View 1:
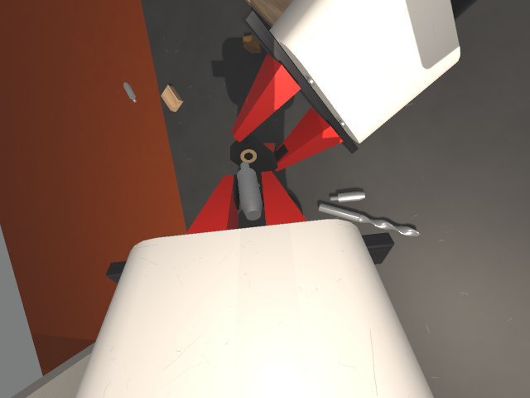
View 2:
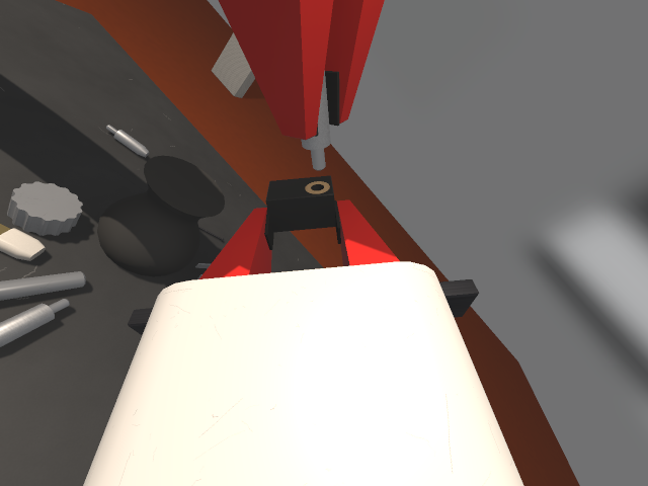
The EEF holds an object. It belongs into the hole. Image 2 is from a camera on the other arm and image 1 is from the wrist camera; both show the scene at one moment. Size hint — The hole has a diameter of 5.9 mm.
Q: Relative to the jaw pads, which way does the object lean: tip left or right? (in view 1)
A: Left
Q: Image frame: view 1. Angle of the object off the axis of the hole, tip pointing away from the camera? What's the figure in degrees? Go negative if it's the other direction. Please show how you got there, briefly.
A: If it were straight, the object would be seen about 37° from end-on
It's seen about 37° from end-on
Its rear end leans 37 - 37 = 0°
So: 0
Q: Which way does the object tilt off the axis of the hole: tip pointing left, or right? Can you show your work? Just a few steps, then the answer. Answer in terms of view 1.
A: Tip at (244, 164)
30 mm back along its center line: (250, 197)
If it were straight, that would be at (247, 198)
The difference has a component of 3.2 px right
At about 1.83 px/mm, that's 3.2 / 1.83 = 1.7 mm
Its rear end leans asin(1.7 / 30) = 3° that way, so its tip points left
So: Left
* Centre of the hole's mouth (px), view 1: (248, 156)
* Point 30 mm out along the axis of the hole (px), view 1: (251, 187)
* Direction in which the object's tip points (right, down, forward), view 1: [-0.17, -0.71, 0.68]
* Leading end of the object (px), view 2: (319, 168)
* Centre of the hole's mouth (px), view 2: (317, 187)
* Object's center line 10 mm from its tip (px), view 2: (316, 145)
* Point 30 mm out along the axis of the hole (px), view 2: (310, 115)
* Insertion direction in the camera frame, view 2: [0.07, 0.75, 0.66]
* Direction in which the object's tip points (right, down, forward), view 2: [0.10, 0.72, 0.69]
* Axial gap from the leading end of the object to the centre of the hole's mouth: 7.6 mm
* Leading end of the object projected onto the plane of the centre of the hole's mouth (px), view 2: (320, 184)
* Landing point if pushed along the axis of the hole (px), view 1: (244, 157)
